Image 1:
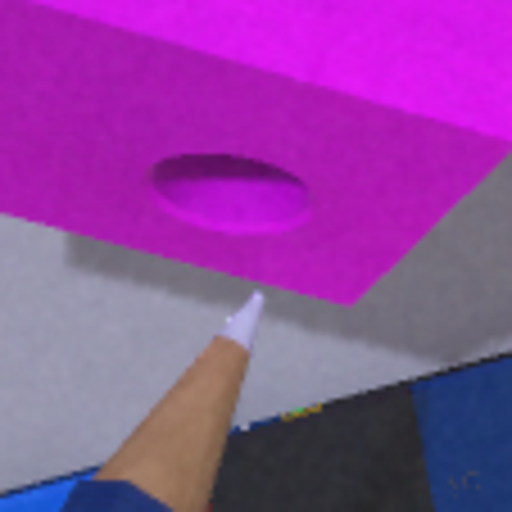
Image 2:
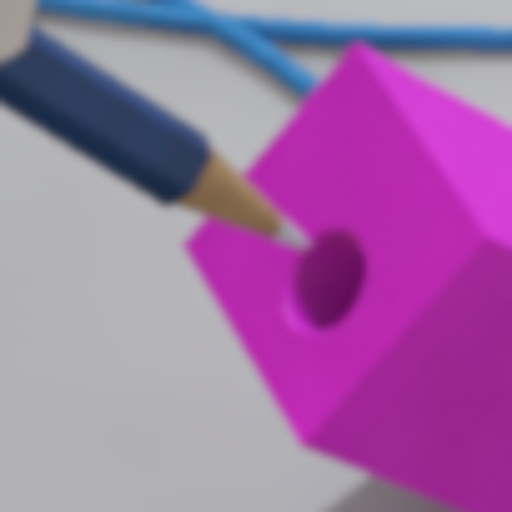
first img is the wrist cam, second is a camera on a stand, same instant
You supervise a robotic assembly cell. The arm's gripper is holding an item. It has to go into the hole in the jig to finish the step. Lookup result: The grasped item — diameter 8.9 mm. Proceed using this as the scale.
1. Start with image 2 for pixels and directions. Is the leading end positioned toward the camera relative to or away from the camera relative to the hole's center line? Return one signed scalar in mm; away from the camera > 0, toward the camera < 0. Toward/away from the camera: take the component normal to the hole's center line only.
-4
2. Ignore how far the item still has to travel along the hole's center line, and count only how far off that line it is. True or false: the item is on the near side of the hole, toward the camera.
True
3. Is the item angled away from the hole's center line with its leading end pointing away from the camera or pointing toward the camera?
toward
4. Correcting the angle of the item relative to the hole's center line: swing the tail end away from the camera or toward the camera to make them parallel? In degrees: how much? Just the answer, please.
toward, 17°
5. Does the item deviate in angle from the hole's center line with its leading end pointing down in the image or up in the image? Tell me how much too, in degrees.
down, 7°
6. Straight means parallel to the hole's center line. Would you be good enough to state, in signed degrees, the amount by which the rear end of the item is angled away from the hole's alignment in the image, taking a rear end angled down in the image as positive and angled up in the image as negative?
-7°
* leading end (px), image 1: (260,296)
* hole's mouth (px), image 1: (229,195)
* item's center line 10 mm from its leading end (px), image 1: (185,433)
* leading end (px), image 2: (305,245)
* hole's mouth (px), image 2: (324,281)
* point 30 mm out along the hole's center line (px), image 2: (124,190)
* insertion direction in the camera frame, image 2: [0.64, 0.32, 0.70]
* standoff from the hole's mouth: 8 mm
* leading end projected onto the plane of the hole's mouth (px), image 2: (355,268)
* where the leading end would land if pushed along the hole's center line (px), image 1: (281,182)
